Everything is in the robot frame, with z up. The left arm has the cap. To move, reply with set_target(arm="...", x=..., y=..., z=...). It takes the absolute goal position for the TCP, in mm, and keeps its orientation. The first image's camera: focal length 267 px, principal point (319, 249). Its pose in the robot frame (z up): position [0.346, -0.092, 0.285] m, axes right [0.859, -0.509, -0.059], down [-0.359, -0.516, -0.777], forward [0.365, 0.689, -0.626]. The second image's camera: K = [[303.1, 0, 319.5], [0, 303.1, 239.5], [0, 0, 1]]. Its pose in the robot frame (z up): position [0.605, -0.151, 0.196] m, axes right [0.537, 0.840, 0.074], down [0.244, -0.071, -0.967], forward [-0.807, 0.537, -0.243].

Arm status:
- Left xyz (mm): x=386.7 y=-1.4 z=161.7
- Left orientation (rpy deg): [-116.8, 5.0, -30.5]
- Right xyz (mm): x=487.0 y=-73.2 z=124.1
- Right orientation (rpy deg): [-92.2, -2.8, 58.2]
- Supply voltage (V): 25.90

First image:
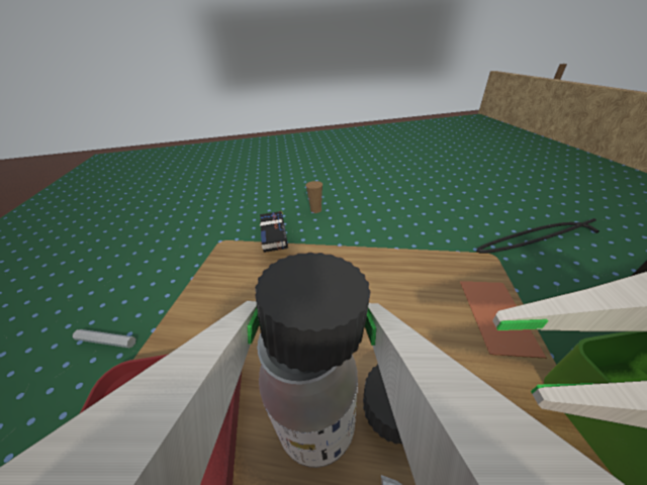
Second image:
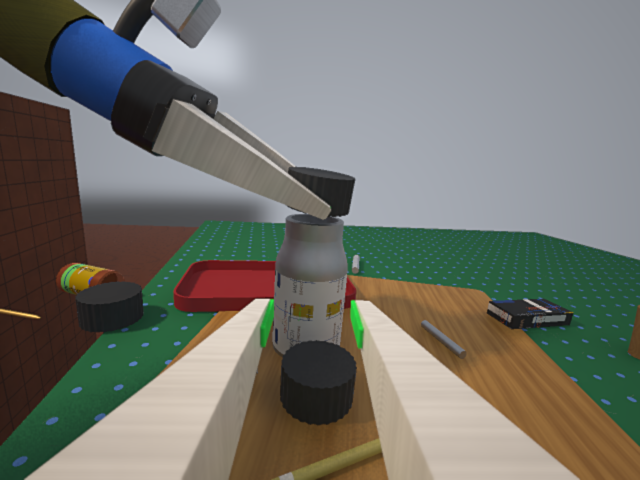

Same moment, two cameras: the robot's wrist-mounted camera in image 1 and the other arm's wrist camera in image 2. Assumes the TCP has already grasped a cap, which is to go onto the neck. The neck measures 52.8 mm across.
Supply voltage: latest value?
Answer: 25.90 V
